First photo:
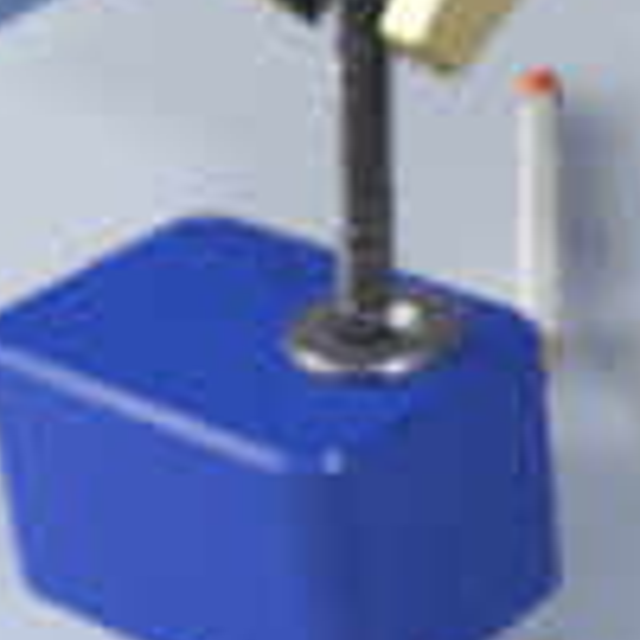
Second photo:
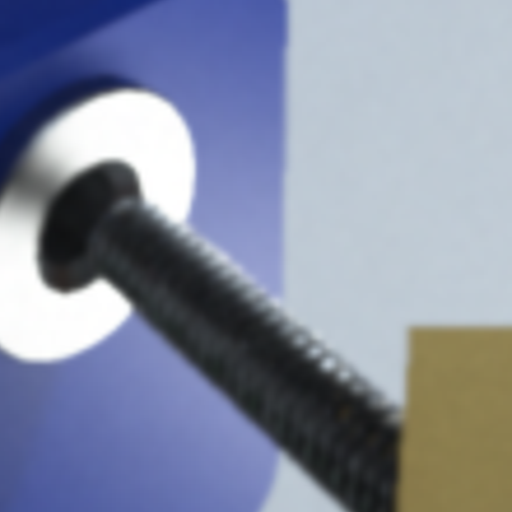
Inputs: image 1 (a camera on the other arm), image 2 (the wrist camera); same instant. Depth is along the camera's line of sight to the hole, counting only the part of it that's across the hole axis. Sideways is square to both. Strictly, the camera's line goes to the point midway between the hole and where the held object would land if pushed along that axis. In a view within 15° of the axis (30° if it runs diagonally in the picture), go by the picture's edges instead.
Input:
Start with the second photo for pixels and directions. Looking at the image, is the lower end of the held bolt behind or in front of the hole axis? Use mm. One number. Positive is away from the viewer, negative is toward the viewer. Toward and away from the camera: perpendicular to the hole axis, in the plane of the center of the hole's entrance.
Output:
1
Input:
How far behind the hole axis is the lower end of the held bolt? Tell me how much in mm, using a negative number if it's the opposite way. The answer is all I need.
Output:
1
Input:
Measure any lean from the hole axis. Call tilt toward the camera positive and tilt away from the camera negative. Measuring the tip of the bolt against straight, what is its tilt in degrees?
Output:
-5°
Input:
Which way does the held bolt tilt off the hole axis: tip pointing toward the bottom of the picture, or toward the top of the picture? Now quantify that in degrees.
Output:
7° up
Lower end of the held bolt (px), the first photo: [366, 308]
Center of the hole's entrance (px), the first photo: [374, 325]
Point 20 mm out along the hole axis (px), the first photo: [358, 189]
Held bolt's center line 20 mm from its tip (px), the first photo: [365, 164]
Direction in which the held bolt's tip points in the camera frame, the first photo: [-0.03, 0.93, 0.36]
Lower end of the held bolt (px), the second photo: [125, 236]
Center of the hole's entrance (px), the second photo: [91, 226]
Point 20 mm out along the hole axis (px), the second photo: [270, 340]
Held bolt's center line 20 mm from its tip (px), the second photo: [279, 375]
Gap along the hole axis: 3 mm
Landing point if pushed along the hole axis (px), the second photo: [100, 221]
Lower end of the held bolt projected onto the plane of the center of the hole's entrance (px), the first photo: [369, 328]
